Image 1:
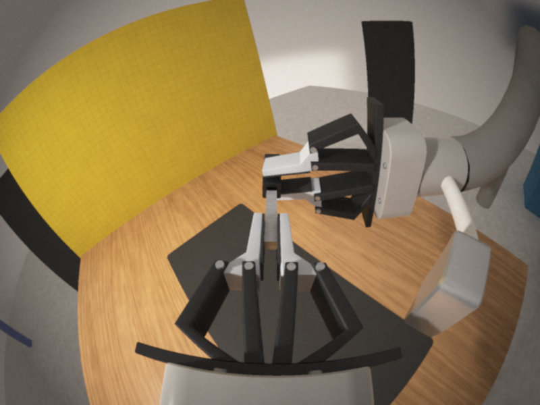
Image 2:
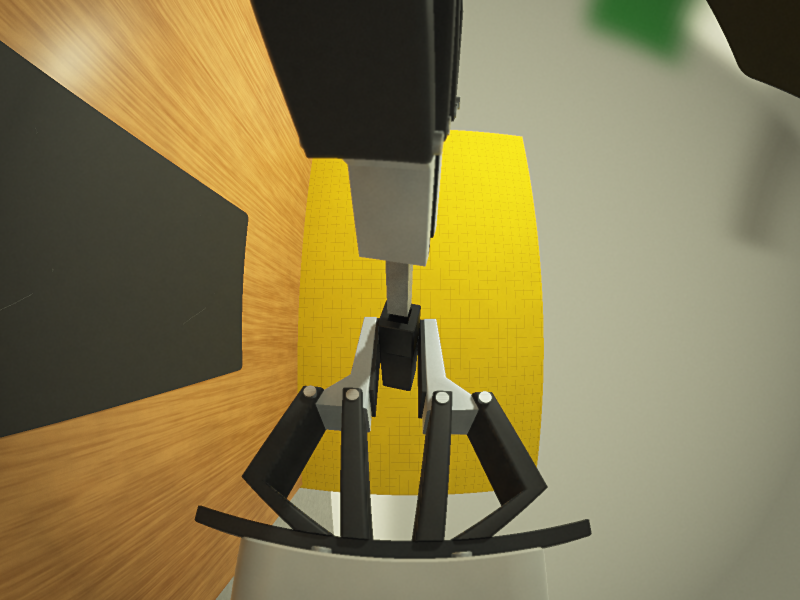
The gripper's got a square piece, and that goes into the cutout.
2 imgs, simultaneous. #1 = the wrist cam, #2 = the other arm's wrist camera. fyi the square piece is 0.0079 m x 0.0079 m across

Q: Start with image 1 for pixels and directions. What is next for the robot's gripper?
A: It's lined up and straight, so guide it straight in.
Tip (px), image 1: (271,194)
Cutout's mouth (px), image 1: (271,191)
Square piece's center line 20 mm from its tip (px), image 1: (271,212)
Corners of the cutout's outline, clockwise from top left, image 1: (266,187), (276,187), (276,195), (266,195)
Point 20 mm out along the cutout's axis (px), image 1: (271,208)
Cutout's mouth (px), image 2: (399,314)
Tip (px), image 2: (399,307)
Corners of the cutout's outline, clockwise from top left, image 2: (392,305), (411,309), (407,323), (387,320)
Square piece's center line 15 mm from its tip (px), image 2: (399,279)
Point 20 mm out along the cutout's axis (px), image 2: (399,277)
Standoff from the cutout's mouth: 4.1 mm
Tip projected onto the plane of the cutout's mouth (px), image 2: (399,314)
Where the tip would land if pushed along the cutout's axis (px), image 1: (271,191)
